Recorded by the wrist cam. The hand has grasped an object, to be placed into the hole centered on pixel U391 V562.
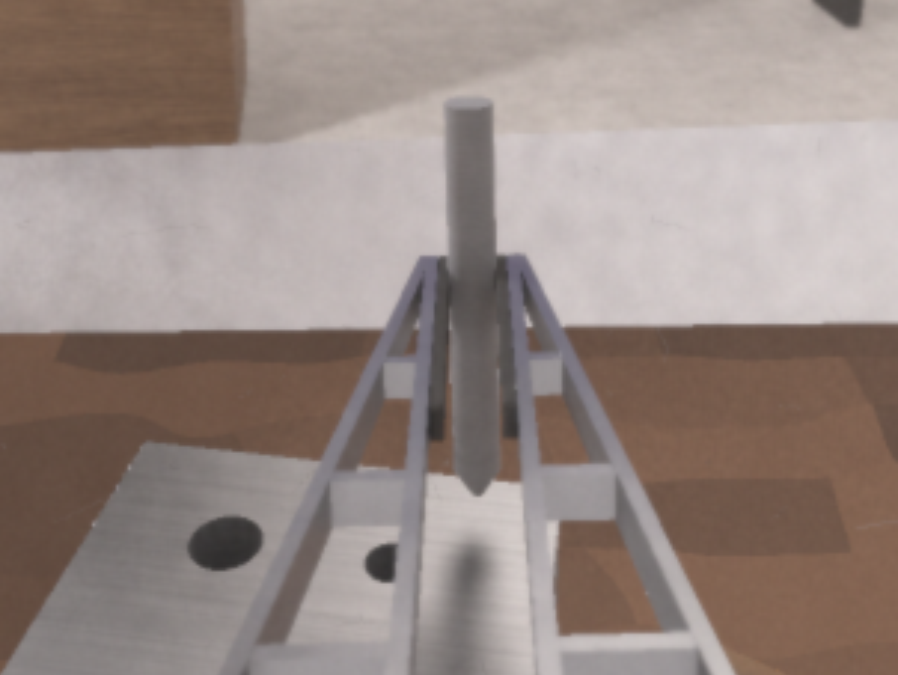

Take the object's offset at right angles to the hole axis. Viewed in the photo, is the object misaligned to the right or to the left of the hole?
Right
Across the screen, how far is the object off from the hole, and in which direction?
11.5 mm to the right
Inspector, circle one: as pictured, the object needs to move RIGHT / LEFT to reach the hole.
Left
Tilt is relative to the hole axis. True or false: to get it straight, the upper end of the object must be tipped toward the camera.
True
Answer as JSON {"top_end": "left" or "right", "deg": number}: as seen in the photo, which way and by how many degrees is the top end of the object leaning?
{"top_end": "left", "deg": 2}
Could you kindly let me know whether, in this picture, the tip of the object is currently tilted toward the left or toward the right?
The tip is tilted toward the right.
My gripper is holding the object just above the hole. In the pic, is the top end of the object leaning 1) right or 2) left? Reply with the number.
2
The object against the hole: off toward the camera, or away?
away
